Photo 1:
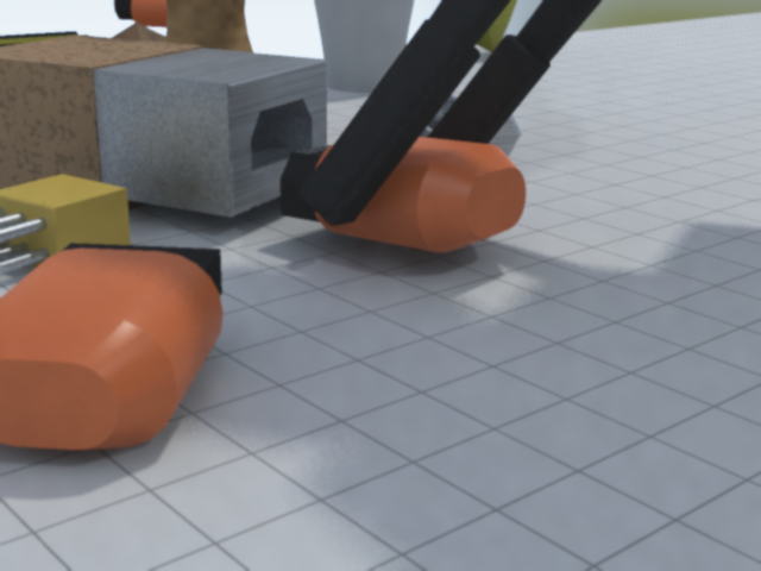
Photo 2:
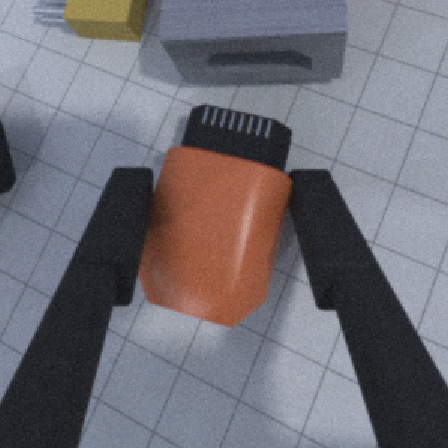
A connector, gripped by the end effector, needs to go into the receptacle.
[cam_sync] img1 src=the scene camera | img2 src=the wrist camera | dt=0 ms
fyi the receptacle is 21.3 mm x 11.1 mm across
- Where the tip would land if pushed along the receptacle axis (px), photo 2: [241, 73]
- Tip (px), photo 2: [241, 120]

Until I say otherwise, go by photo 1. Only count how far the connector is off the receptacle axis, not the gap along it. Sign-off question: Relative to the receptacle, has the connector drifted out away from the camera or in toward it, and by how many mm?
In toward the camera, 1.9 mm

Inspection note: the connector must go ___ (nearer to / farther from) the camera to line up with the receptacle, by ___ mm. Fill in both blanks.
Farther from, 1.9 mm
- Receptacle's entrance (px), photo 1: [282, 134]
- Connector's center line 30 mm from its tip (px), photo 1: [453, 195]
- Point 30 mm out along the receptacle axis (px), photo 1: [429, 152]
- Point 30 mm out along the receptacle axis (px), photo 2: [256, 215]

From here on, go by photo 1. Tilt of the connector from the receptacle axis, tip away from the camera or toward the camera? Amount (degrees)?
Away, 14 degrees

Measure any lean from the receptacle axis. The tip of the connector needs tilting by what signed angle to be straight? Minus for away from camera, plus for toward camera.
+14°
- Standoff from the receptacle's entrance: 10.1 mm
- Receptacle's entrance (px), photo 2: [256, 62]

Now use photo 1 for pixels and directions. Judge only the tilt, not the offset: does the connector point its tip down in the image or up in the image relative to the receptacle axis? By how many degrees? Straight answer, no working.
0 degrees
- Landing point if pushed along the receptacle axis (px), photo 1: [273, 169]
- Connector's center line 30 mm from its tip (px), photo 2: [202, 266]

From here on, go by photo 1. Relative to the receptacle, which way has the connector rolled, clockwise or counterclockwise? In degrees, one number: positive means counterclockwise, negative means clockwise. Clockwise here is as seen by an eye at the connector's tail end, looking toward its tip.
-2

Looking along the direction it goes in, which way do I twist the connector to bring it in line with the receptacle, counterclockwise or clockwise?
Twist it 2° counterclockwise.
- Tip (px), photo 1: [320, 176]
